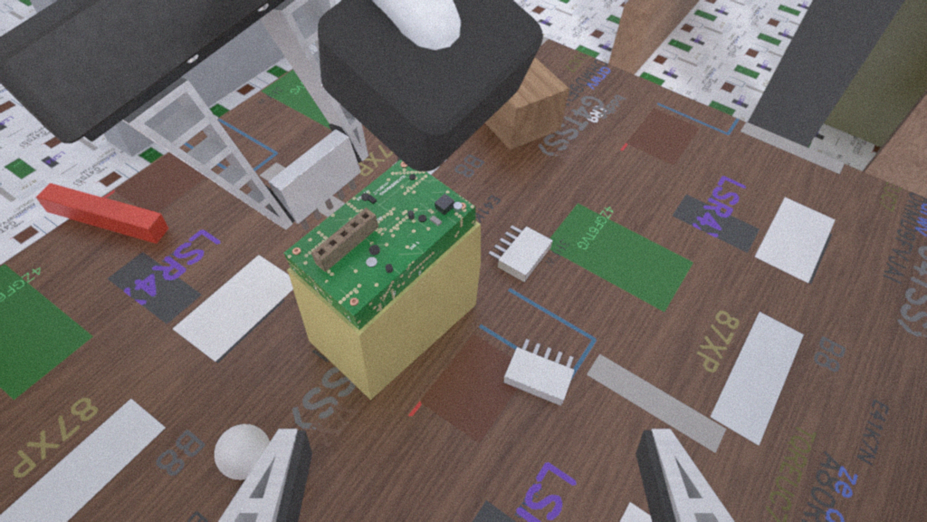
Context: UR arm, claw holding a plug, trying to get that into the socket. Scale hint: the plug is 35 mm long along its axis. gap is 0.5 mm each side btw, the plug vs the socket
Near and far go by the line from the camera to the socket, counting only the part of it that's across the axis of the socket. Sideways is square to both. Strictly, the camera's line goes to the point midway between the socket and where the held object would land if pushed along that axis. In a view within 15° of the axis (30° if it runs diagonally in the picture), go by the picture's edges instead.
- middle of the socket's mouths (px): [343, 233]
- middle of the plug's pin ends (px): [330, 207]
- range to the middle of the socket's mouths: 34.1 cm
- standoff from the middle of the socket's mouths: 29 mm
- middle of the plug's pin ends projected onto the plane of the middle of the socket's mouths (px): [342, 240]
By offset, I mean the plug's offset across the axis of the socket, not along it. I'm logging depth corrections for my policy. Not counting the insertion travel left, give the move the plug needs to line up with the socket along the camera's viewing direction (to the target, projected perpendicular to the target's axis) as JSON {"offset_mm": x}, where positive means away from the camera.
{"offset_mm": 4}
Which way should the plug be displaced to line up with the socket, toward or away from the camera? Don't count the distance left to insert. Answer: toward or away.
away
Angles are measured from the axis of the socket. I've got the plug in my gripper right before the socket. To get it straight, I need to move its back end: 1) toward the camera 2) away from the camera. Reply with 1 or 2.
1
